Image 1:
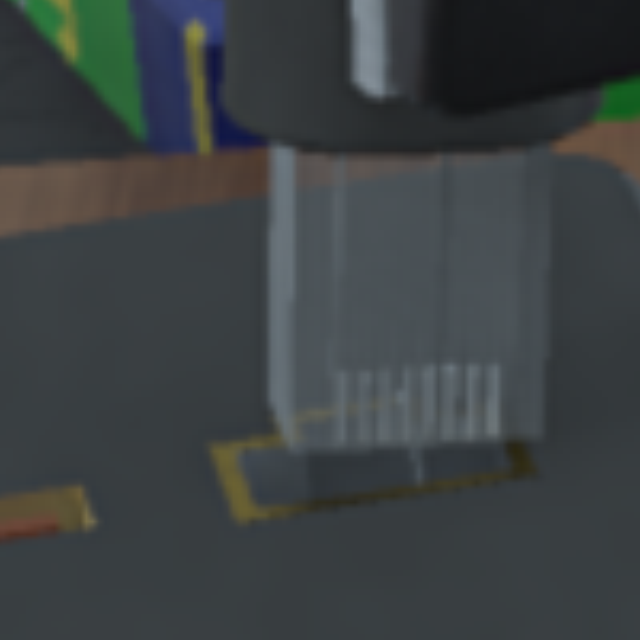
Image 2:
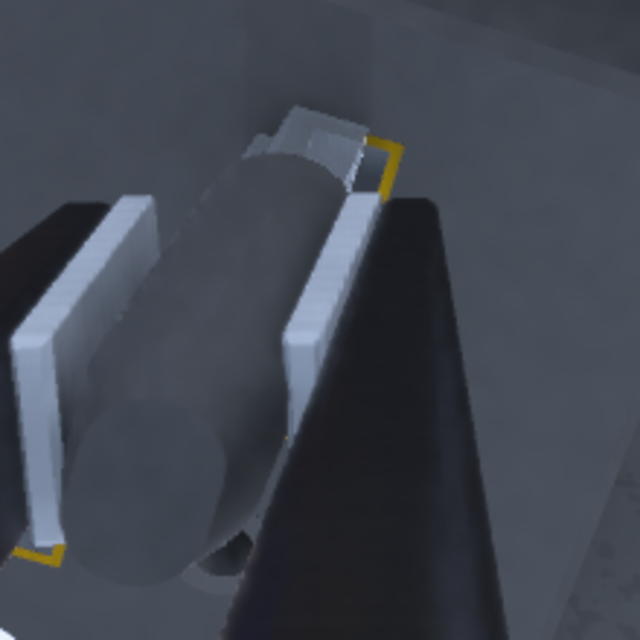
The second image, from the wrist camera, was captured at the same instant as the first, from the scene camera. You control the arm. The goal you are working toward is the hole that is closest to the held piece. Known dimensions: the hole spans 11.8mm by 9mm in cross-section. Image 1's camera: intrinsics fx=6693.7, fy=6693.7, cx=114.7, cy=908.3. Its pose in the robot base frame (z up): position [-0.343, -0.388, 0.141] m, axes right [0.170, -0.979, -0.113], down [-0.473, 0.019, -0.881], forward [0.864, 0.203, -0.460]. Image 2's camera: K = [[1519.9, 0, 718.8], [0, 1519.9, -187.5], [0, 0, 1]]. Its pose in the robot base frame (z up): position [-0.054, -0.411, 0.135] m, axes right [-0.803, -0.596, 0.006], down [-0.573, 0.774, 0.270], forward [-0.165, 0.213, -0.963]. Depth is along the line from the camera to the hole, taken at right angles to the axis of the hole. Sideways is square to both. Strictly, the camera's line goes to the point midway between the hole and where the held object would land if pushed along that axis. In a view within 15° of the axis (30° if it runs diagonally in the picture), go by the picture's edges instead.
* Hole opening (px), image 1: [372, 461]
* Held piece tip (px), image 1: [403, 421]
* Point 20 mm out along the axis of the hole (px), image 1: [329, 47]
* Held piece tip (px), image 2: [313, 177]
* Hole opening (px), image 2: [333, 198]
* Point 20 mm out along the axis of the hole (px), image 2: [269, 337]
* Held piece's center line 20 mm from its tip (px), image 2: [254, 286]
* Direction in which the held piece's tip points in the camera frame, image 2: [-0.05, -0.16, 0.99]
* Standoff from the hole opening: 0.8 mm
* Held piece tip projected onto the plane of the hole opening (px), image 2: [315, 172]
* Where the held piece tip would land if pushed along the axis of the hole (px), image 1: [405, 436]

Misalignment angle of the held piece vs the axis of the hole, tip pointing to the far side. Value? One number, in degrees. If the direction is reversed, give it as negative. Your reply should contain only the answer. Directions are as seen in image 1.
-0.6

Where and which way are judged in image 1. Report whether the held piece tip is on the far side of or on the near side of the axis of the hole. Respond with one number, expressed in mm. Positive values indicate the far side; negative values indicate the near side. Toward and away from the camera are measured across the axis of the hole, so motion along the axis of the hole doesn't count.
2.3

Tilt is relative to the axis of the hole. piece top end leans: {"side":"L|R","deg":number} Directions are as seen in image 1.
{"side":"R","deg":6.8}
